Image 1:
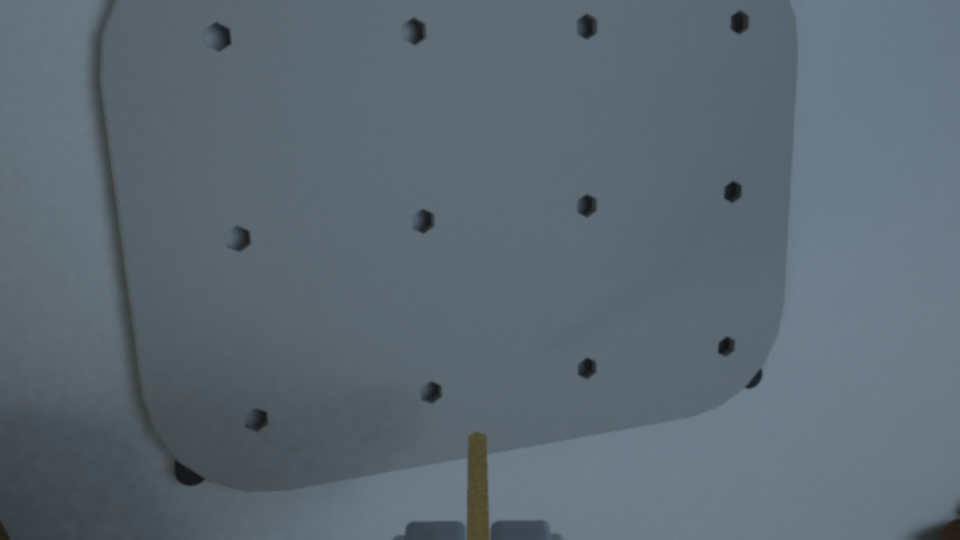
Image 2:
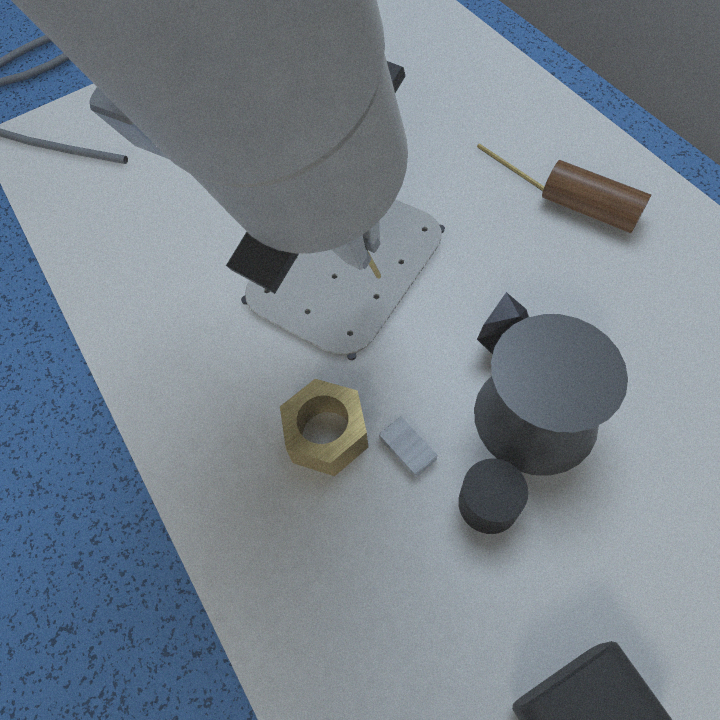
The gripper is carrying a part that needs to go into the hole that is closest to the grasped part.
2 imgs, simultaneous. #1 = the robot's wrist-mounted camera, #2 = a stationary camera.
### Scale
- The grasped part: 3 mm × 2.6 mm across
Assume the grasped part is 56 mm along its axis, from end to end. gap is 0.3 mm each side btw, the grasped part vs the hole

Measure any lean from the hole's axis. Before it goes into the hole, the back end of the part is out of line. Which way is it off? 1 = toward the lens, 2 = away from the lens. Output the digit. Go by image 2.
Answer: 1
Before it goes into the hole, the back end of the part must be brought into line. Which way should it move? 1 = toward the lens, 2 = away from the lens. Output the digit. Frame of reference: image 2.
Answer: 2
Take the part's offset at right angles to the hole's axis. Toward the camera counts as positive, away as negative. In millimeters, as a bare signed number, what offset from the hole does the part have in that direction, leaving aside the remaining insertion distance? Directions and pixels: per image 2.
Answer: -1.0
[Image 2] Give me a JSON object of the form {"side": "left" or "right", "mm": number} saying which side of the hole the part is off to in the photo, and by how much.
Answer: {"side": "right", "mm": 1.9}
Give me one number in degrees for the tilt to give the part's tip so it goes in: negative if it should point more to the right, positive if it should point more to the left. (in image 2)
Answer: +10°
